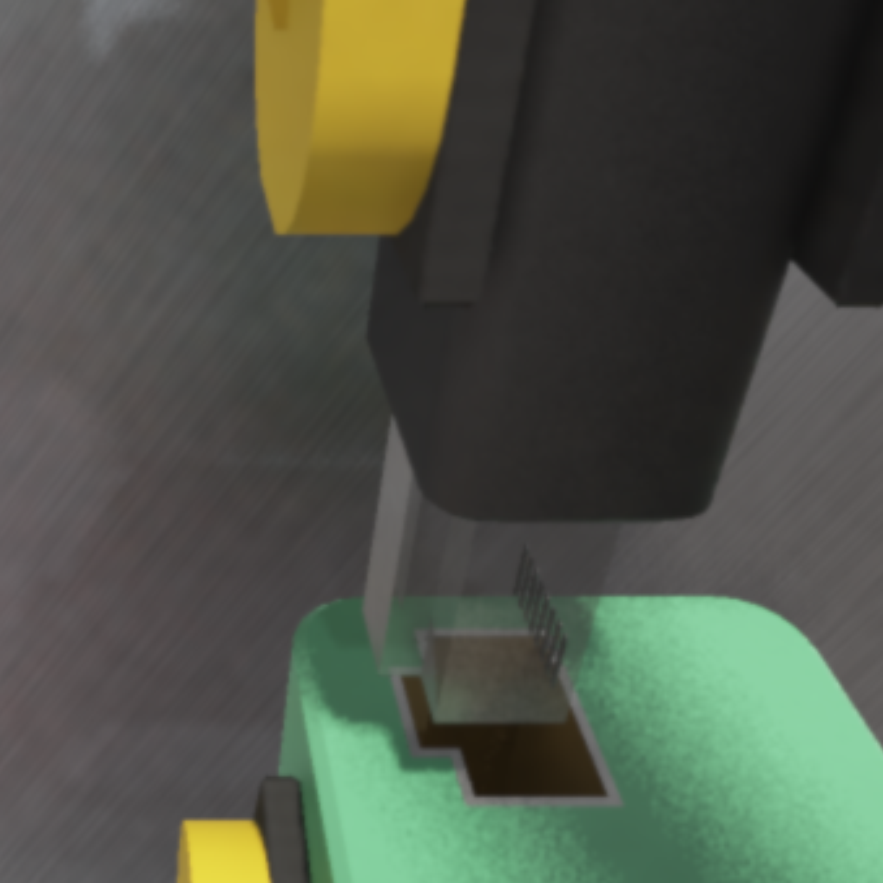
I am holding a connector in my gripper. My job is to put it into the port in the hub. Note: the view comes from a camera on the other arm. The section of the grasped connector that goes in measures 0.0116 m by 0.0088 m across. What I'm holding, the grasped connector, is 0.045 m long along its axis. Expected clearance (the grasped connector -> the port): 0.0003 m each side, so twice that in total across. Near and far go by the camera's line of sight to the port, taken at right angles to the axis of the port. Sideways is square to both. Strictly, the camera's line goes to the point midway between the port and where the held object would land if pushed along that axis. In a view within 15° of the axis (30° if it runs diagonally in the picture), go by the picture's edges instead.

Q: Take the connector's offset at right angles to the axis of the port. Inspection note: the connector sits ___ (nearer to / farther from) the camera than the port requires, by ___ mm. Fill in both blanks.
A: Nearer to, 2.4 mm
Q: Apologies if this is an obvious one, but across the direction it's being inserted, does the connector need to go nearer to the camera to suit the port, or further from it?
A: further
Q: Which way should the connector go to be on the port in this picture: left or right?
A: right
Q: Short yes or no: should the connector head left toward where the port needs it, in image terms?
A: No
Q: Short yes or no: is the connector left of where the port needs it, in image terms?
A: Yes
